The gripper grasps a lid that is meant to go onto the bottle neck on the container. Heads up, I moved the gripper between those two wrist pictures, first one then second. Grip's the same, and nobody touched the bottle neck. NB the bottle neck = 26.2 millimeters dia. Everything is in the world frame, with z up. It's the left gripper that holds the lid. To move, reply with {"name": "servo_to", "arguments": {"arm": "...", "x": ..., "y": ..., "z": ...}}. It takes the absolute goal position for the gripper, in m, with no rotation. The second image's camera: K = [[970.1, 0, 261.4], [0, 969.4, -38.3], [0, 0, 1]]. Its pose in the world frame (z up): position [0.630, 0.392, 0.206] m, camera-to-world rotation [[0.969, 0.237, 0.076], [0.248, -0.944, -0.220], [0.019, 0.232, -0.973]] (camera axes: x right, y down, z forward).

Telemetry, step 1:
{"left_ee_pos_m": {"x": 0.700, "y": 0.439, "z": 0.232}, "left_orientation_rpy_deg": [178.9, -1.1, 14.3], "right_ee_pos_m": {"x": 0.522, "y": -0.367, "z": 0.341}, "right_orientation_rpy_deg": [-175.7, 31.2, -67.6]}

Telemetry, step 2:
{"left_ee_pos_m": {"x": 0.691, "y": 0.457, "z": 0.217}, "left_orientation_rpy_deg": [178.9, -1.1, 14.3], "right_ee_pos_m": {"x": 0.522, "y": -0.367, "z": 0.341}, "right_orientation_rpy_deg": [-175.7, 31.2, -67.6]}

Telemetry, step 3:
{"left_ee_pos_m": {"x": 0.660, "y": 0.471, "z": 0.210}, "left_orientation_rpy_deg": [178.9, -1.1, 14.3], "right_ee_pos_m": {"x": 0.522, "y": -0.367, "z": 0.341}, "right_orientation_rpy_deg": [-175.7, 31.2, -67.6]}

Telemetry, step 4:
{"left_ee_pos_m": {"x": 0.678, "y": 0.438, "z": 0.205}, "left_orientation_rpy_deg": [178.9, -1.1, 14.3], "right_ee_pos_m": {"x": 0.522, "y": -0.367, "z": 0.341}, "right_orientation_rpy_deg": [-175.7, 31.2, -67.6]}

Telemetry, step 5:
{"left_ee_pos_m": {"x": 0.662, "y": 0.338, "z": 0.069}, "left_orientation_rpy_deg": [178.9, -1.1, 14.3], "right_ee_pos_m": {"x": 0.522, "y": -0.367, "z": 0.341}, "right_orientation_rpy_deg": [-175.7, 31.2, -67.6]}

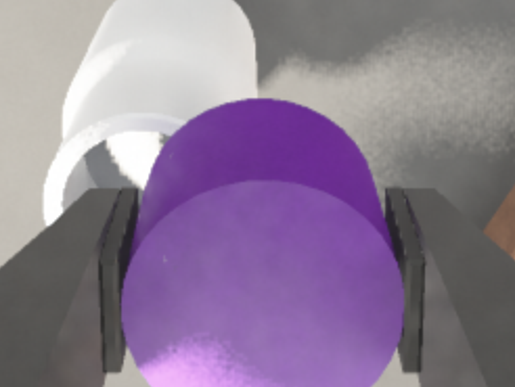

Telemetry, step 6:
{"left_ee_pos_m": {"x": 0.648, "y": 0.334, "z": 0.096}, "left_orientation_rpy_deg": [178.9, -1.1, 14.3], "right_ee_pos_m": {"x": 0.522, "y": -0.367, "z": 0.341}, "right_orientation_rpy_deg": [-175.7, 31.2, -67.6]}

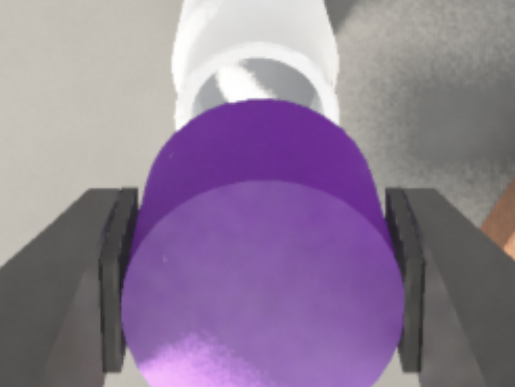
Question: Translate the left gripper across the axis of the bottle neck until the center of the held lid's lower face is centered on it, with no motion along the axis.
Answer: {"name": "servo_to", "arguments": {"arm": "left", "x": 0.648, "y": 0.334, "z": 0.096}}

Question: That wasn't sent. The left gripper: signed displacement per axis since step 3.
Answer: {"x": -0.012, "y": -0.137, "z": -0.114}

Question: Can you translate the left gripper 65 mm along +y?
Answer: {"name": "servo_to", "arguments": {"arm": "left", "x": 0.648, "y": 0.399, "z": 0.096}}
